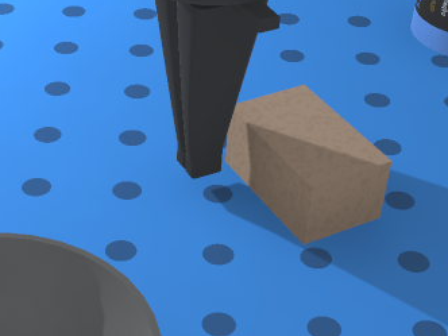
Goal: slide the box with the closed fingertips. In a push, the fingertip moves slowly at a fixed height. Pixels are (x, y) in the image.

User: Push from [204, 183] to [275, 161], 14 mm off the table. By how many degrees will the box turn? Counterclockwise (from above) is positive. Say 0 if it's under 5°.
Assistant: -8
